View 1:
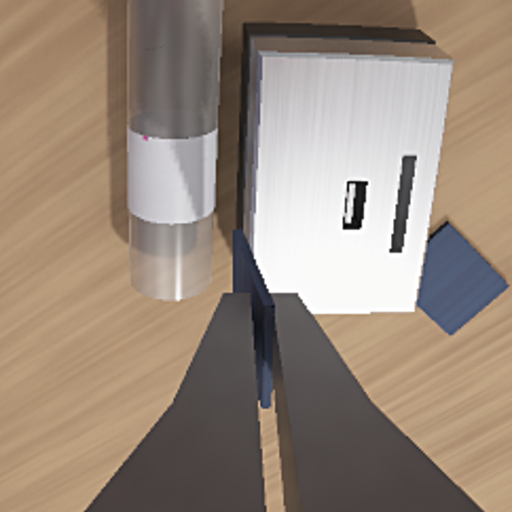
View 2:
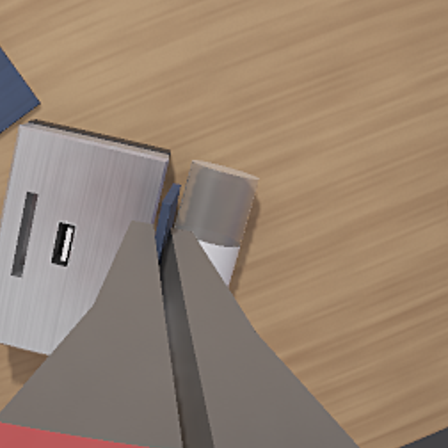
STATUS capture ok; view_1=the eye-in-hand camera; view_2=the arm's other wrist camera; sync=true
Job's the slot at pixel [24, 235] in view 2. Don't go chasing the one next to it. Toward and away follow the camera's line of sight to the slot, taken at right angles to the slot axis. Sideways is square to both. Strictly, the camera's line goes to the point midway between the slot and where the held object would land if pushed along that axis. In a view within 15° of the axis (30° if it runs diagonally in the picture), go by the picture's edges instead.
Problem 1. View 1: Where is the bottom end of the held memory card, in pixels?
(237,277)
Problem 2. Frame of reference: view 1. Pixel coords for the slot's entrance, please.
(402,205)
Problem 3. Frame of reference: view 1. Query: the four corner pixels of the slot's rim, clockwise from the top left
(402,155), (417,155), (402,252), (389,253)
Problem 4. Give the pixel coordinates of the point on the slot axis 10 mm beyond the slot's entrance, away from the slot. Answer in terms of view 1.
(415,225)
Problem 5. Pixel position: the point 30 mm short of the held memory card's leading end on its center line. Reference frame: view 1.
(266,354)
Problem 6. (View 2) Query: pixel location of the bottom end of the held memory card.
(168,227)
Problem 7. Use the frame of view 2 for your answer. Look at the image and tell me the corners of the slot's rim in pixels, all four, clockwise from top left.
(26,191), (38,194), (21,278), (10,275)
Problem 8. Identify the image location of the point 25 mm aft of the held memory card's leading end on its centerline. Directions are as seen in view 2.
(158,248)
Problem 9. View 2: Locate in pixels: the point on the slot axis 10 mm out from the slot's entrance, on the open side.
(16,243)
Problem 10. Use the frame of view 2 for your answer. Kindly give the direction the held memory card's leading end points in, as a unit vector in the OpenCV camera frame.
[0.14, -0.21, 0.97]
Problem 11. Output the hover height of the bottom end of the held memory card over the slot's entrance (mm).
8.6 mm
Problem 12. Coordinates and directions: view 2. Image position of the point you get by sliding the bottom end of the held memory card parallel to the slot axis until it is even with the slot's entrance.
(167,221)
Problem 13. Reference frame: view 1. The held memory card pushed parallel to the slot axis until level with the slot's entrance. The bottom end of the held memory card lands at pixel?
(233,258)
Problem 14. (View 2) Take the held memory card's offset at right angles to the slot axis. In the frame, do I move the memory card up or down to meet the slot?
down
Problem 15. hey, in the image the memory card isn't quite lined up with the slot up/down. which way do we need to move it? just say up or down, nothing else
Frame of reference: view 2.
down
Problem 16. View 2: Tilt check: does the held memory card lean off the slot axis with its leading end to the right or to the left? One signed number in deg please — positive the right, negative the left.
5.5
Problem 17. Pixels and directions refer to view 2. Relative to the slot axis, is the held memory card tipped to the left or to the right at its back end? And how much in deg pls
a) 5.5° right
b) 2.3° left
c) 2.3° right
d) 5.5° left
d
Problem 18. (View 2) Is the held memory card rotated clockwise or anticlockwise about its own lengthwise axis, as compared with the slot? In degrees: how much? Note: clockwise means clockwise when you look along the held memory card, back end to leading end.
anticlockwise, 1.6°
